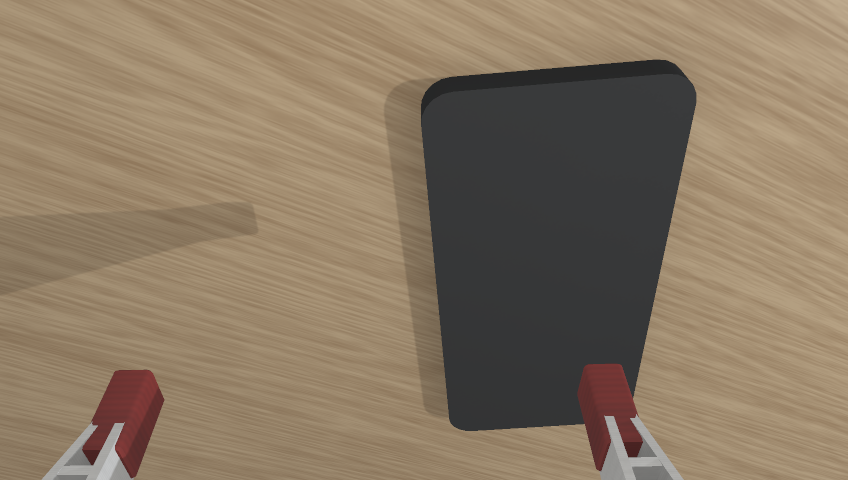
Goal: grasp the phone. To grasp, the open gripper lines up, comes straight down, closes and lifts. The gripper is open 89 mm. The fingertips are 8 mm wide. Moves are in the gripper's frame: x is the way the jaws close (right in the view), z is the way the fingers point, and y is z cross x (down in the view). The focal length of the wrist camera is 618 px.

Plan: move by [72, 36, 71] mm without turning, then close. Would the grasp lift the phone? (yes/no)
no
